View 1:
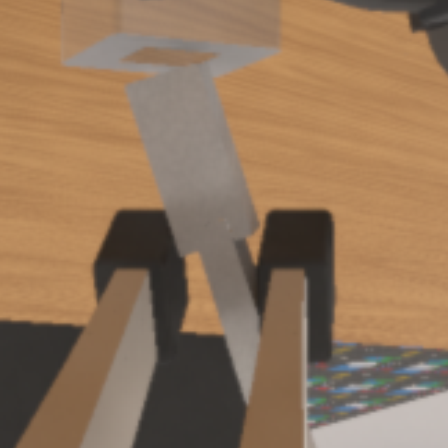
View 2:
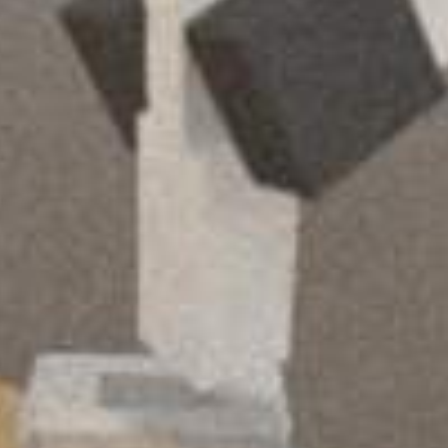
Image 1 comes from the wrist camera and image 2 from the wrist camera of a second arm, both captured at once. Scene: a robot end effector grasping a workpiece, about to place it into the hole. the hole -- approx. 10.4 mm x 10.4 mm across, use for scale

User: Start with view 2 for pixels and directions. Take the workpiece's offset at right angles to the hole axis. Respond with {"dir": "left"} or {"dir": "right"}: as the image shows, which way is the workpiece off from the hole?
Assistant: {"dir": "right"}
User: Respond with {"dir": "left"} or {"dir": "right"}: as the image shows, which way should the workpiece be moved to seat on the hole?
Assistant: {"dir": "left"}
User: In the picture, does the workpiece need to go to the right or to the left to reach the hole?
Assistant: It needs to go to the left.
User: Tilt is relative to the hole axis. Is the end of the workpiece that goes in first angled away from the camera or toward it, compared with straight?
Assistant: away
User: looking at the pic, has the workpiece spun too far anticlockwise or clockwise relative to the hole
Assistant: anticlockwise
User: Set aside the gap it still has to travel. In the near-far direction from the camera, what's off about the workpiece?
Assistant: It's too far from the camera.
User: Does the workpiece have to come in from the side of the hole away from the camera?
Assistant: Yes
